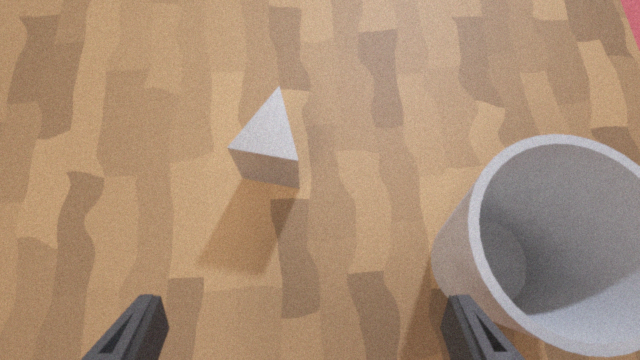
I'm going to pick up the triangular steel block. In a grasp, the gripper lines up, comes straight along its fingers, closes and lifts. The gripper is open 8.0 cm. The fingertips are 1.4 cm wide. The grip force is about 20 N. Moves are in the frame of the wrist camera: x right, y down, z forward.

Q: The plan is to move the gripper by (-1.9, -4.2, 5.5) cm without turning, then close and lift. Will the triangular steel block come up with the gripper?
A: No.

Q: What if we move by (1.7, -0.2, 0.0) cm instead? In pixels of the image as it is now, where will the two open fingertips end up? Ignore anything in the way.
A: (226, 303) and (503, 303)
